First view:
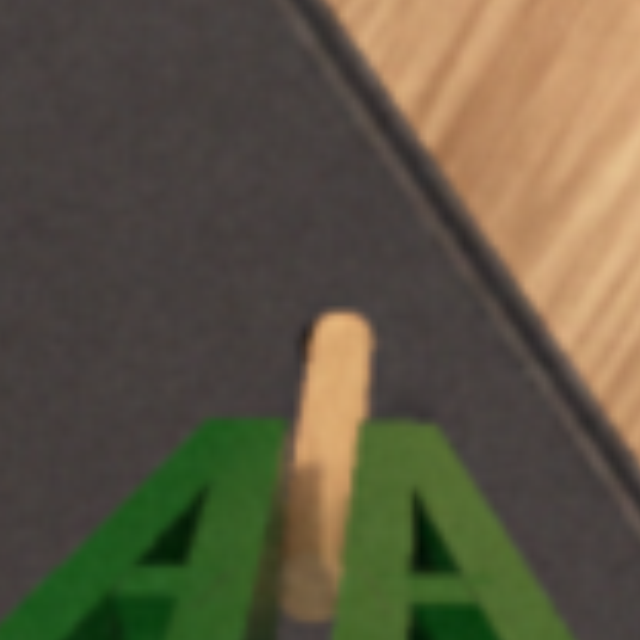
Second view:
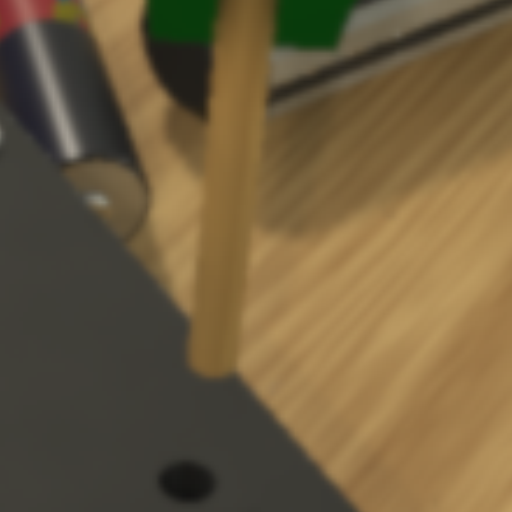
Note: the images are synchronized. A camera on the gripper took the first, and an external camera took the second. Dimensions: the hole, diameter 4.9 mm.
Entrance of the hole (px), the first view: (331, 347)
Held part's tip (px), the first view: (342, 340)
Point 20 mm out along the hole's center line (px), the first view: (318, 437)
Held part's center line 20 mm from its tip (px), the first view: (330, 435)
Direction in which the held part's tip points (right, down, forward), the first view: [-0.04, -0.32, 0.95]
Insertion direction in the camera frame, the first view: [-0.04, -0.32, 0.95]
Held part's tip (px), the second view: (212, 359)
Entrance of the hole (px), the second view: (187, 481)
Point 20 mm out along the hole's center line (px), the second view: (203, 306)
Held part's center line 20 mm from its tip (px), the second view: (231, 170)
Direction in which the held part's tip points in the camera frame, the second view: [0.03, 0.71, 0.70]
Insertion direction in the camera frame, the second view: [0.03, 0.71, 0.70]
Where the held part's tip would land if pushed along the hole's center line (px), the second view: (204, 449)
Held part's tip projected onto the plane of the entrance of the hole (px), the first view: (347, 297)

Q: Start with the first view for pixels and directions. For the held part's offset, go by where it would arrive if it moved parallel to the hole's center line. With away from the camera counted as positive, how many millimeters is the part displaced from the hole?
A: -4.1 mm

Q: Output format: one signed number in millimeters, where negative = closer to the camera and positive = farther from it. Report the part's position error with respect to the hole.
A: -4.1

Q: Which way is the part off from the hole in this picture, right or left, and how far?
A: Right, 0.7 mm

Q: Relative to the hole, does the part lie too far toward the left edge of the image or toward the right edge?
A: It lies too far toward the right edge.

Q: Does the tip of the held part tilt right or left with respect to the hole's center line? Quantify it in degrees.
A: 0°

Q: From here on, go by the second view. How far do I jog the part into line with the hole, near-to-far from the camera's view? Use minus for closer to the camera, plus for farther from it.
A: -4.0 mm

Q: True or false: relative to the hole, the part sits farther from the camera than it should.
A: True
